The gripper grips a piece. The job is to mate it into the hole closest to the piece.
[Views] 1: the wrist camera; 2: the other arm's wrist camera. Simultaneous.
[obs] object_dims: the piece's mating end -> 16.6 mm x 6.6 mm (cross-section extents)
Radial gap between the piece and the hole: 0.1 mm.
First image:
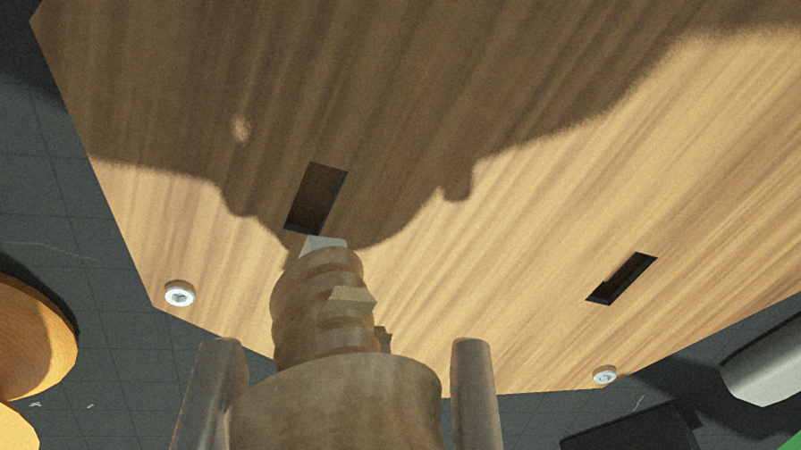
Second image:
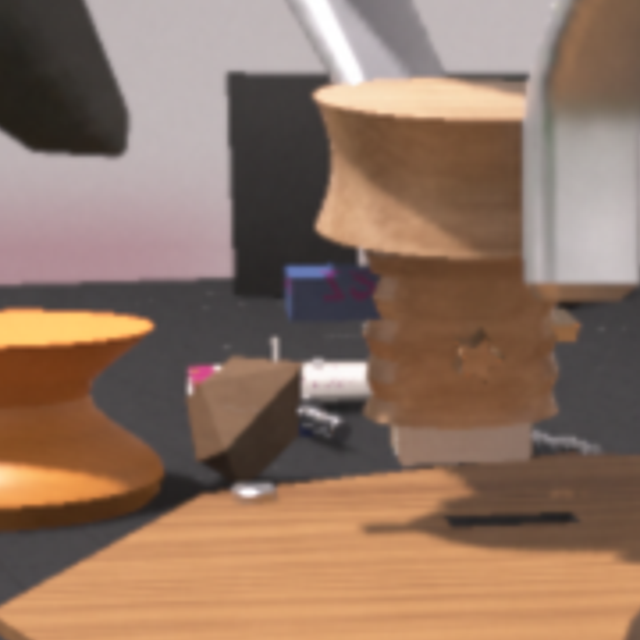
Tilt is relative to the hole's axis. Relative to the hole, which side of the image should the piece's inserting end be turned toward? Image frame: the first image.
Right
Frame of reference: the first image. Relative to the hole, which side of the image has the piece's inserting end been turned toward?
Left
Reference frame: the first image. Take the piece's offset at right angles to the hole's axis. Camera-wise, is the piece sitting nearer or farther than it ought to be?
farther
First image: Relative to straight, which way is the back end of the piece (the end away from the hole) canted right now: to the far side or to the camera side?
Far side
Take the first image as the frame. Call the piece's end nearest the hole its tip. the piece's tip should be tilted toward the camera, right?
no
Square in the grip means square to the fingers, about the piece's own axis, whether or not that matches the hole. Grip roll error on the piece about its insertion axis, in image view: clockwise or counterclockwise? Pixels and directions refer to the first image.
clockwise
